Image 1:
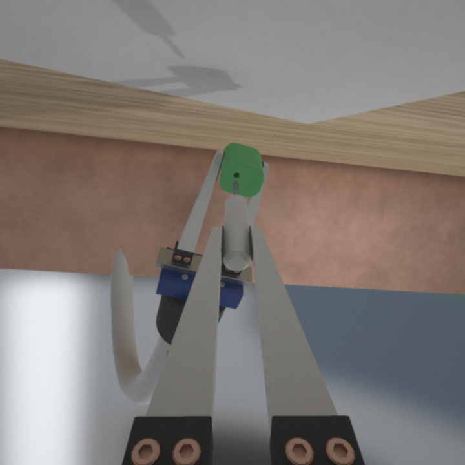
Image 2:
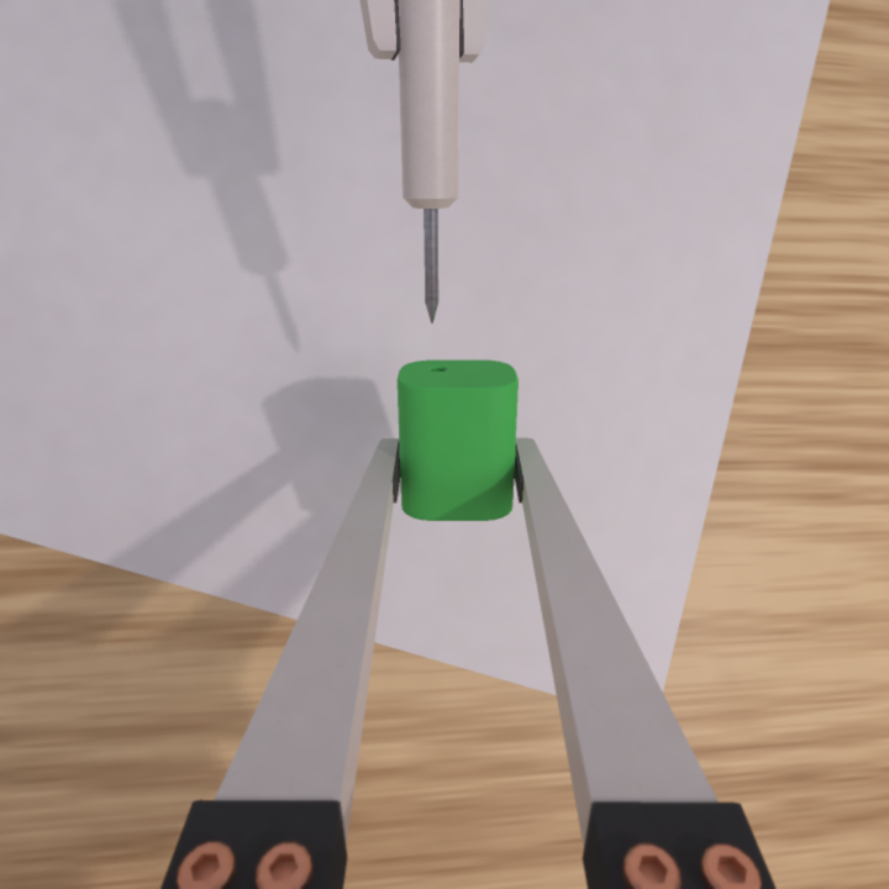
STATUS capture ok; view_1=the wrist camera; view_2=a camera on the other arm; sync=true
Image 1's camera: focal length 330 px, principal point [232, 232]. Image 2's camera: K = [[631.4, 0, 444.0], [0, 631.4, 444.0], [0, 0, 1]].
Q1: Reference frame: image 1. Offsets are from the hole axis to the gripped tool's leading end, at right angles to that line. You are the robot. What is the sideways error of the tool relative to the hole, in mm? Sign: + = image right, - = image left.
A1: -0.7 mm

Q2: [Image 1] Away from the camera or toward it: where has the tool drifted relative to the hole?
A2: Toward it

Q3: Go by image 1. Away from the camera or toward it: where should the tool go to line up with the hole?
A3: Away from it

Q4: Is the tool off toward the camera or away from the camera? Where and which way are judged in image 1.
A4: toward the camera
